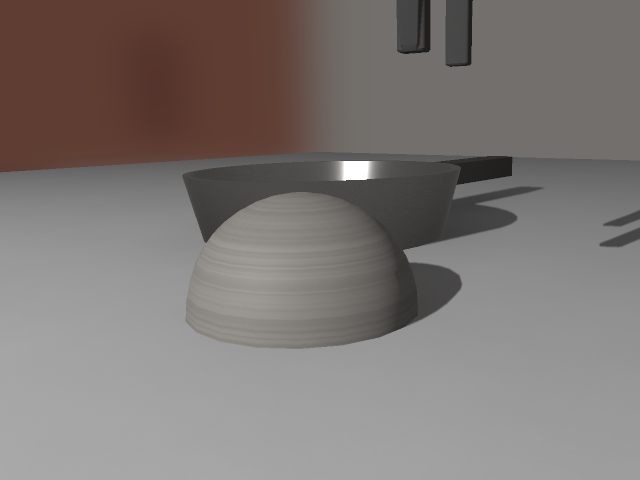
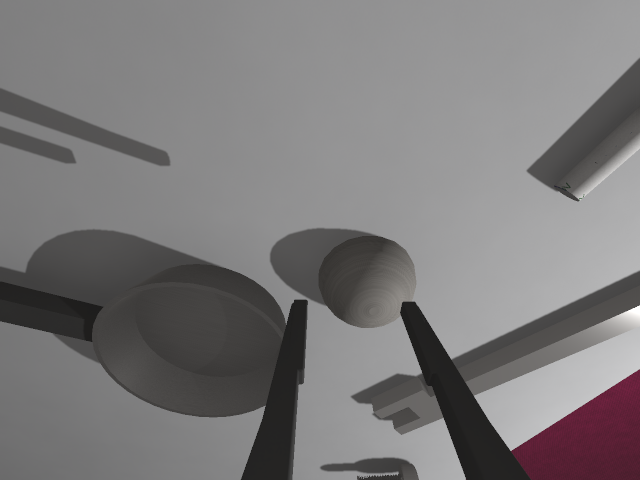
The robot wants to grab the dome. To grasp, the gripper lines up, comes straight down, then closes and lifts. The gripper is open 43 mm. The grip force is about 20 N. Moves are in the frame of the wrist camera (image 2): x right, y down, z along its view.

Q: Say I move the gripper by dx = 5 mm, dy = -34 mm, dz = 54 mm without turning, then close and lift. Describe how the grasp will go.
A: The fingers miss it, and close on air.
